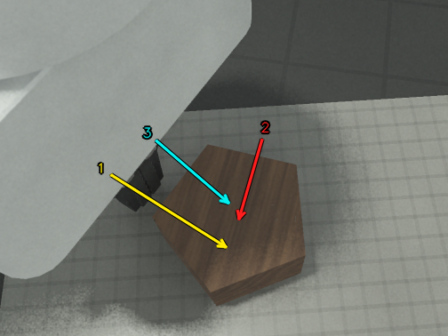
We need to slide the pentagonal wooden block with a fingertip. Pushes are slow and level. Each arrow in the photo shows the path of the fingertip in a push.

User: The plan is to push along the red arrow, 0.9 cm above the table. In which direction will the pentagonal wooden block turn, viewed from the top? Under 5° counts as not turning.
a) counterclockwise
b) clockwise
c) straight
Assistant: c
